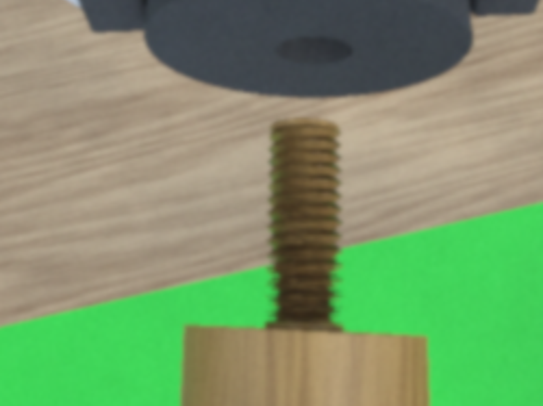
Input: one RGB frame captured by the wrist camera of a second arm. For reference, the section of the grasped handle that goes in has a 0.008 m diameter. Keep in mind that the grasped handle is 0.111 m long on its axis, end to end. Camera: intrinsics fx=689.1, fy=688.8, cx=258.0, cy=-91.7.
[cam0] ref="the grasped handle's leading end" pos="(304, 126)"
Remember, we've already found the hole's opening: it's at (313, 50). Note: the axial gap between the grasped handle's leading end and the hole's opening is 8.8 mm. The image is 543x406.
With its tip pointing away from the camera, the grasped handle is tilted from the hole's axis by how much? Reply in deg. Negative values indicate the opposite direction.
-1
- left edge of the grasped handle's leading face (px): (270, 125)

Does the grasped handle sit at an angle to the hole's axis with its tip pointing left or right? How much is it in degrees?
0 degrees
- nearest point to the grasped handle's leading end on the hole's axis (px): (314, 127)
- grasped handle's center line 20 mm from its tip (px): (303, 341)
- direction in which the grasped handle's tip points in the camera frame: [0.04, -0.86, 0.51]

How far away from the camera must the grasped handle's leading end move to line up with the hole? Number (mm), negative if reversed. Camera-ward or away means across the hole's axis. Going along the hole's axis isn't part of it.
1
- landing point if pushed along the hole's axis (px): (304, 48)
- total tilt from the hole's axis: 1 degree
